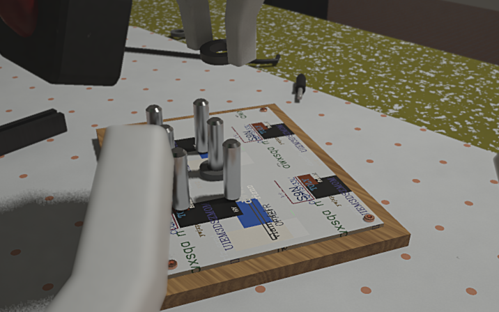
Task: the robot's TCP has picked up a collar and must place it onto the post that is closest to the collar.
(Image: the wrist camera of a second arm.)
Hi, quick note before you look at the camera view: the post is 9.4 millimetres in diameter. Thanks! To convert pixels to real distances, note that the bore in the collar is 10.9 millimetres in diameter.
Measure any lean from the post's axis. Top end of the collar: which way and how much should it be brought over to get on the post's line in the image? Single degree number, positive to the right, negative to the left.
4°

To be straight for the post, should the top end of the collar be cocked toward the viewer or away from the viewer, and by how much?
Away from the viewer, 6°

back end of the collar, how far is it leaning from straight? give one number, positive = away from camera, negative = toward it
-6°

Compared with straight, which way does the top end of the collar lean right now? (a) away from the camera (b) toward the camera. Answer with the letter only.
b

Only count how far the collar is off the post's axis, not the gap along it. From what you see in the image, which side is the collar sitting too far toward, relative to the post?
The left

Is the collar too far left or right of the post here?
left

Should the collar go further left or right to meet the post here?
right

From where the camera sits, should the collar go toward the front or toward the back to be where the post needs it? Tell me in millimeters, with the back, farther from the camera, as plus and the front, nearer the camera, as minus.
+3.6 mm
